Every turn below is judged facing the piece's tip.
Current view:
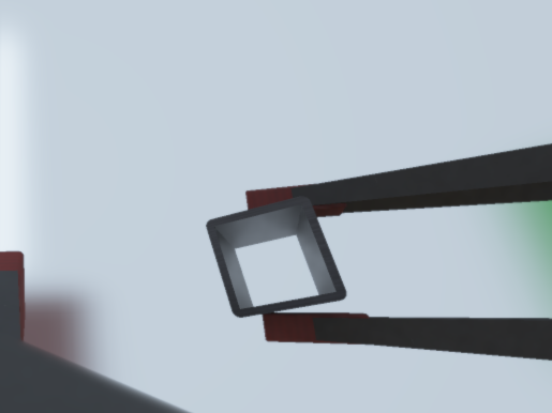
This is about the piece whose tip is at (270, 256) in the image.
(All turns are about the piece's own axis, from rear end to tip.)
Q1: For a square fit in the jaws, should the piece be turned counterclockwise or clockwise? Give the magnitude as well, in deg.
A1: clockwise, 10.4°
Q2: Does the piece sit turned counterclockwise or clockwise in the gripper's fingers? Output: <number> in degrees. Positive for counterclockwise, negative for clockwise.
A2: 10.4
